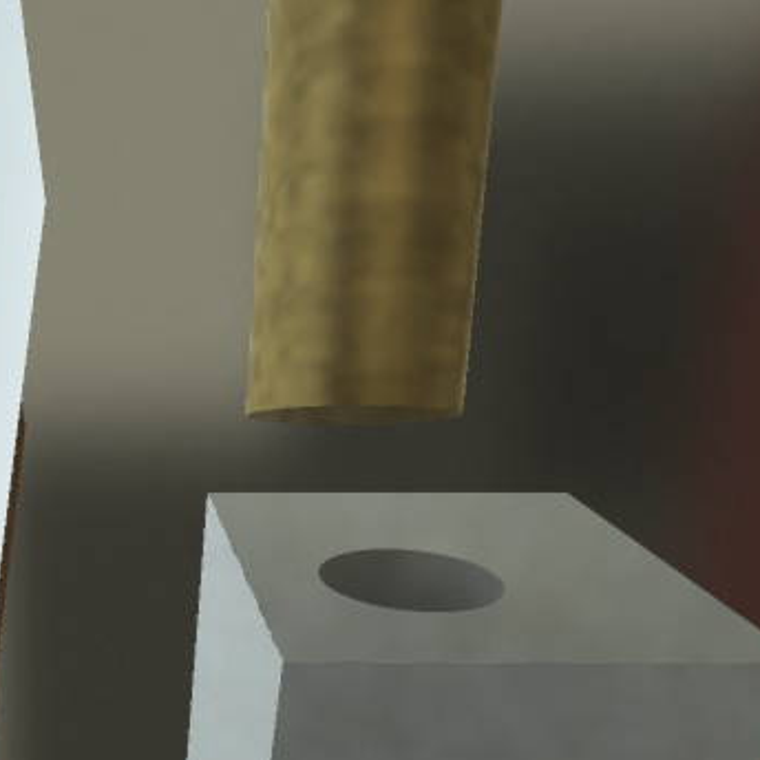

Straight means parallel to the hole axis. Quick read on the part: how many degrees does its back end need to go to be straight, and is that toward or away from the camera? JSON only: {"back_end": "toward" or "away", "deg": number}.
{"back_end": "toward", "deg": 17}
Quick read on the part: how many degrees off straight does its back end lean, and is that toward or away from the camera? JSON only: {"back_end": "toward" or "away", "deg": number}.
{"back_end": "away", "deg": 17}
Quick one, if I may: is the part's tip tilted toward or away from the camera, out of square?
Toward
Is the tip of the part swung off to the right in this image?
Yes.
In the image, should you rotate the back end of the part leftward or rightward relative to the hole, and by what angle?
Rightward, 4°
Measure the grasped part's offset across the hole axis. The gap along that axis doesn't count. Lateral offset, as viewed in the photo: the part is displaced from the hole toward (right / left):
Left
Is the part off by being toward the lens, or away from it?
Toward the lens, 10.3 mm.
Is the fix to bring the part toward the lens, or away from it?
Away from the lens, 10.3 mm.
